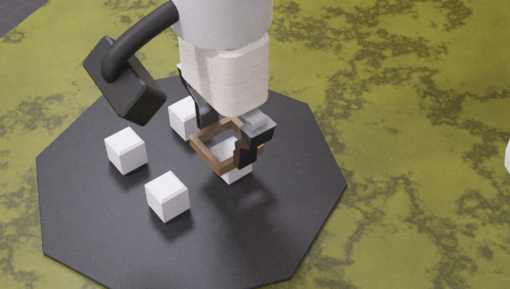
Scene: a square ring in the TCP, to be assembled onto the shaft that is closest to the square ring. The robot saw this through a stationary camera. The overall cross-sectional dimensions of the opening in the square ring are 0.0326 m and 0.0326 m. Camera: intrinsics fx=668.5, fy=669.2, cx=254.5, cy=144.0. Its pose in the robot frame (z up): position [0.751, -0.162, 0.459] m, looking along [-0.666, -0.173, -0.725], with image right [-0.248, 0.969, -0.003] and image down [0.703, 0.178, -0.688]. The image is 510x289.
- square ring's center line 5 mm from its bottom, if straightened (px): [226, 143]
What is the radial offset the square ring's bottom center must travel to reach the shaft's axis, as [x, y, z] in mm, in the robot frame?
[-3.1, 2.5, 0.0]
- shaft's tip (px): [230, 148]
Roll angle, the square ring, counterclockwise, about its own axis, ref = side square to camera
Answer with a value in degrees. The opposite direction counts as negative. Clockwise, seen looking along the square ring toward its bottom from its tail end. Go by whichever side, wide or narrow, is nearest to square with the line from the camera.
32.7
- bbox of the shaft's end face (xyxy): [213, 135, 248, 161]
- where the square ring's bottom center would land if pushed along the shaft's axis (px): [226, 150]
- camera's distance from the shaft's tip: 53.3 cm
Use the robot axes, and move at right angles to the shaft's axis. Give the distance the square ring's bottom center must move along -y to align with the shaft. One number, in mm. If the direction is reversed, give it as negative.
-2.5
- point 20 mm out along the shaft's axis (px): [230, 130]
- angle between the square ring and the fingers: 0.6°
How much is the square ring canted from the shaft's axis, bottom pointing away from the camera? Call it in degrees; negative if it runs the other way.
0.0
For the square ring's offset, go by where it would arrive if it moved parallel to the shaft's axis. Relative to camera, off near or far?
Near
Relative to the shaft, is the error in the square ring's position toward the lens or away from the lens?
Toward the lens
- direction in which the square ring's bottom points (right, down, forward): [0.00, 0.69, 0.73]
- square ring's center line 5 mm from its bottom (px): [226, 143]
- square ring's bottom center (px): [226, 148]
